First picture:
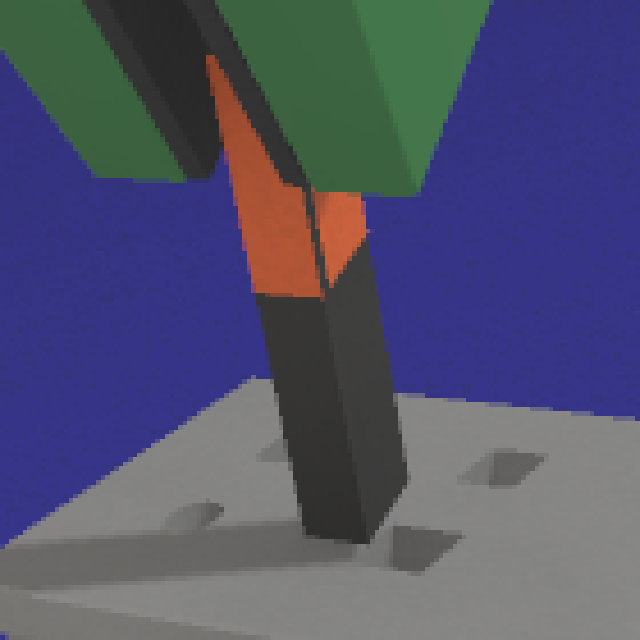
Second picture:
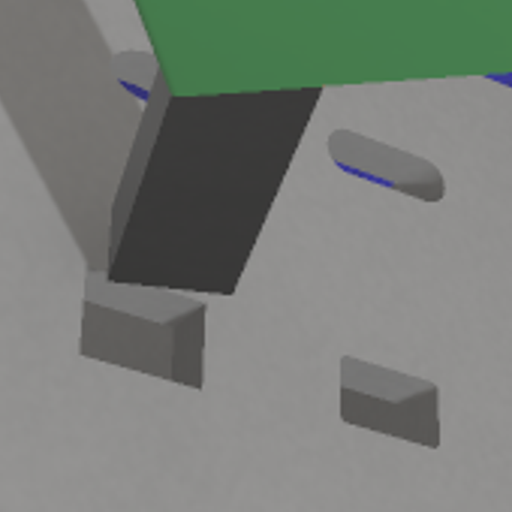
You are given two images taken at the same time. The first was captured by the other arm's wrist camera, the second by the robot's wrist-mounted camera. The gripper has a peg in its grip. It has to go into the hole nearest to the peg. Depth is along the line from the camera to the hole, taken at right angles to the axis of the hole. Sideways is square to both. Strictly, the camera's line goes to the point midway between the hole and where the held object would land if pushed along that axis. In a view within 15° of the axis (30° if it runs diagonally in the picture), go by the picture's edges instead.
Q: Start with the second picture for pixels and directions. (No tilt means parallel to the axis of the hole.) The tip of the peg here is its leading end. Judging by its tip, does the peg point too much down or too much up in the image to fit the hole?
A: down

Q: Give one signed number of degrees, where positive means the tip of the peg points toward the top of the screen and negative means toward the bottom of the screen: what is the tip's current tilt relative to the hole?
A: -15.3

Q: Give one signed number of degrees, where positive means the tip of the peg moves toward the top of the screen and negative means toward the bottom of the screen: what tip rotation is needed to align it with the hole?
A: 15.3

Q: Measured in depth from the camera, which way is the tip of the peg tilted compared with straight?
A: Away from the camera

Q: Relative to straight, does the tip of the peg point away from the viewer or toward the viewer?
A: away

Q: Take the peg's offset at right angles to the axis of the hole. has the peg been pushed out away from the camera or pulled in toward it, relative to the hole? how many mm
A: pushed out away from the camera, 3.1 mm

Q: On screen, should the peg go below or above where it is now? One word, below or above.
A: below

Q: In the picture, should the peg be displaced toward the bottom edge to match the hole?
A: Yes

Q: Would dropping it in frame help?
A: Yes
